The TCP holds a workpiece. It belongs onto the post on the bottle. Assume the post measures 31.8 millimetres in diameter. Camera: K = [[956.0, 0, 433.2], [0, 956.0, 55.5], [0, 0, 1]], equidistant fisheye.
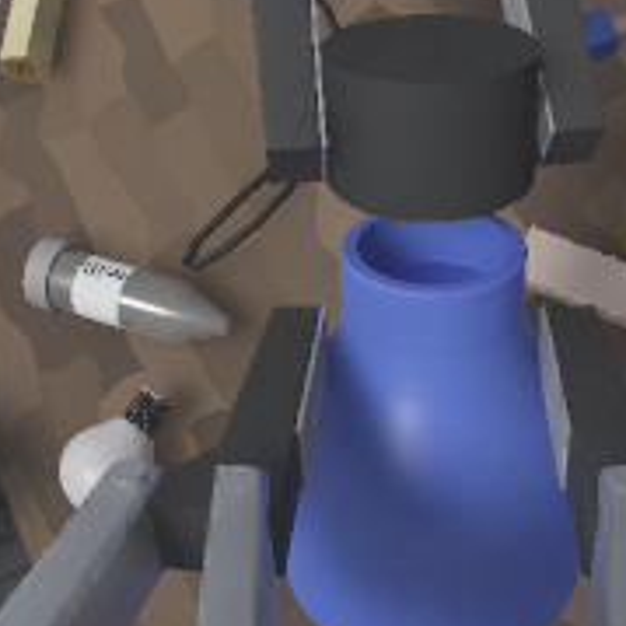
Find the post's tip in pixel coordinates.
(433, 243)
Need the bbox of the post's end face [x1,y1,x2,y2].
[343, 202, 523, 292]
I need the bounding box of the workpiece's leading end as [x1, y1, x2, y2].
[326, 132, 535, 223]
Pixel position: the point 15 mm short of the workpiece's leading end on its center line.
(430, 90)
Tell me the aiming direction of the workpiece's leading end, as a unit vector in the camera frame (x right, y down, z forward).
[0.01, 0.95, 0.32]
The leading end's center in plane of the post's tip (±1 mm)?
no
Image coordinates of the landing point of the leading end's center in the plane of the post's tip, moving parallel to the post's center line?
(430, 226)
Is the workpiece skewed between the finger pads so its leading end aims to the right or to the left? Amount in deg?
0 degrees
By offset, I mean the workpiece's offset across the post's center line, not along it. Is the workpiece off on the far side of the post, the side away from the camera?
Yes
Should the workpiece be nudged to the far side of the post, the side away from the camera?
No
